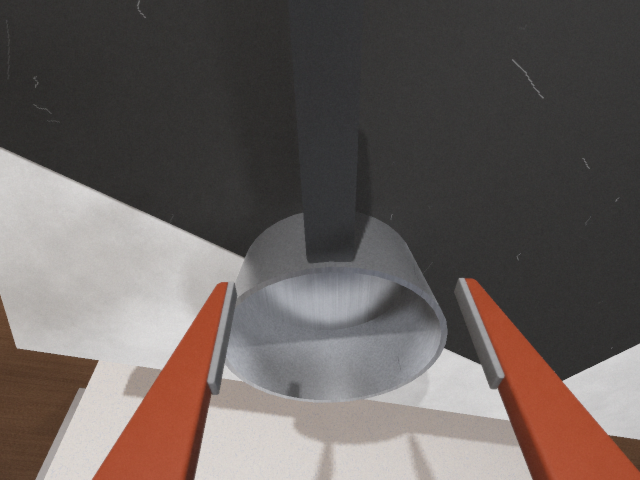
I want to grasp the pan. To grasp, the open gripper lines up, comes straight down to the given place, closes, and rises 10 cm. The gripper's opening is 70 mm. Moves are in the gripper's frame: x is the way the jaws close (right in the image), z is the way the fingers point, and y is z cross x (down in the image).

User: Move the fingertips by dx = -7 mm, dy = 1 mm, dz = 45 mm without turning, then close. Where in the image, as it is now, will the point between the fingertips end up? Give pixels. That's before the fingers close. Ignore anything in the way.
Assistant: (321, 206)

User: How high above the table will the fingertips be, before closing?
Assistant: 54 mm

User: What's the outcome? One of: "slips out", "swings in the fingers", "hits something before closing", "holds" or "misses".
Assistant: misses
